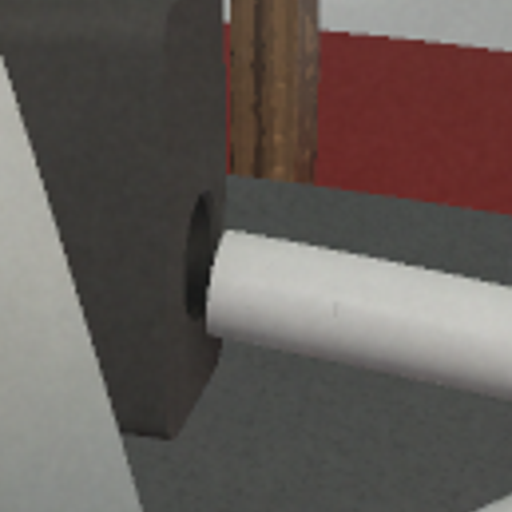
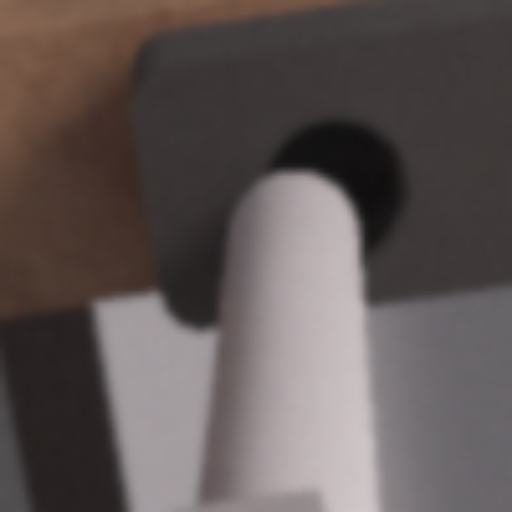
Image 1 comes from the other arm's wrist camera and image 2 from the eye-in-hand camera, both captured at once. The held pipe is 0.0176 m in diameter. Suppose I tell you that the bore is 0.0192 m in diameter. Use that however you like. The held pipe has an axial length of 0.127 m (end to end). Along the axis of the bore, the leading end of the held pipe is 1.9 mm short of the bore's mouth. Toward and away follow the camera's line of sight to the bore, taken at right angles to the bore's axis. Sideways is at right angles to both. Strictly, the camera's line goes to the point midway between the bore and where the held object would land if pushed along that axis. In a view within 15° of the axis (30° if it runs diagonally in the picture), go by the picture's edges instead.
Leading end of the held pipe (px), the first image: [219, 282]
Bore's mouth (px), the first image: [201, 255]
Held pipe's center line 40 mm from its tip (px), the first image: [458, 332]
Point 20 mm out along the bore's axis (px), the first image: [324, 270]
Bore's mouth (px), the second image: [333, 196]
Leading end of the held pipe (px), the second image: [293, 238]
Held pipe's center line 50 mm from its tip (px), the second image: [289, 375]
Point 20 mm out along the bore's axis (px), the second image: [348, 235]
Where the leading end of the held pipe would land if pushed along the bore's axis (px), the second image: [292, 235]
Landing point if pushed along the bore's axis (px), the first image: [207, 281]
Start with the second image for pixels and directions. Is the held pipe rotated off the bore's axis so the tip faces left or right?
Right
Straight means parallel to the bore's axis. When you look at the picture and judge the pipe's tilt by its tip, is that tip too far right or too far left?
The tip is too far right.
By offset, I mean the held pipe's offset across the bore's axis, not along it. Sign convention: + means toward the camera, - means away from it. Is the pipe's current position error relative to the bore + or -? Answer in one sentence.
The error is -.
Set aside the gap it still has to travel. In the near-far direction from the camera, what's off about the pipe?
It's too far from the camera.
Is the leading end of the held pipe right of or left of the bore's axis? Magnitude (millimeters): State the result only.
Left, 7.1 mm
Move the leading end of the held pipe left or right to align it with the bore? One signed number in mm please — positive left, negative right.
-7.1
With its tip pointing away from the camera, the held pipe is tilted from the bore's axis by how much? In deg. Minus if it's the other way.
0
